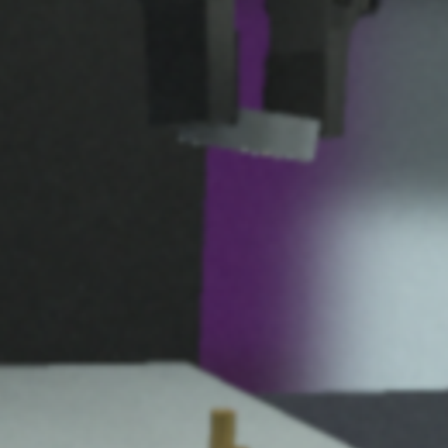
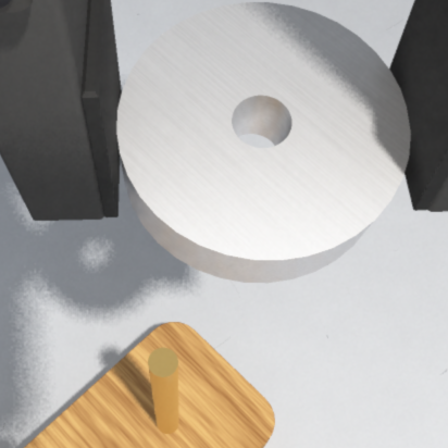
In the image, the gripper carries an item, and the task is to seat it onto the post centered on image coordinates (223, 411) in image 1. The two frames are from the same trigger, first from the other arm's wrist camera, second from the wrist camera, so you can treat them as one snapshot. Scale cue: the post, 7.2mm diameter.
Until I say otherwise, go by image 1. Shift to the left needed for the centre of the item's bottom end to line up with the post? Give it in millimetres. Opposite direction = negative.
3.0
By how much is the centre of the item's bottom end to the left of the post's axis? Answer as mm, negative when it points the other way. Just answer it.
-3.0
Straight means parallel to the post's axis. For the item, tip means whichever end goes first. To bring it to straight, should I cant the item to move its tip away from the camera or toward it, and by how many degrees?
Tip toward the camera, 5°
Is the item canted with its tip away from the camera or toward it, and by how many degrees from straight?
Tip away from the camera, 5°
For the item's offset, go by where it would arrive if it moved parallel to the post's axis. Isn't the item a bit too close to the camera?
No
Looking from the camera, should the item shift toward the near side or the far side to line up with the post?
Near side
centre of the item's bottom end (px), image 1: (245, 149)
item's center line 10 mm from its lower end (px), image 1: (251, 113)
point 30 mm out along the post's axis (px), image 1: (227, 302)
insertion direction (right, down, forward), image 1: [-0.03, 0.99, 0.14]
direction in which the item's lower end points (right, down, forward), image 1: [-0.16, 0.96, 0.23]
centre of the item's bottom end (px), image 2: (251, 157)
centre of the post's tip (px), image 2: (163, 362)
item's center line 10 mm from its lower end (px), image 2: (261, 123)
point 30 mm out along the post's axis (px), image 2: (159, 315)
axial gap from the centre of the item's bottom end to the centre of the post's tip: 71.5 mm
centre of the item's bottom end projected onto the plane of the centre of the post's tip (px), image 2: (224, 329)
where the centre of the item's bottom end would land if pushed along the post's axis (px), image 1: (234, 400)
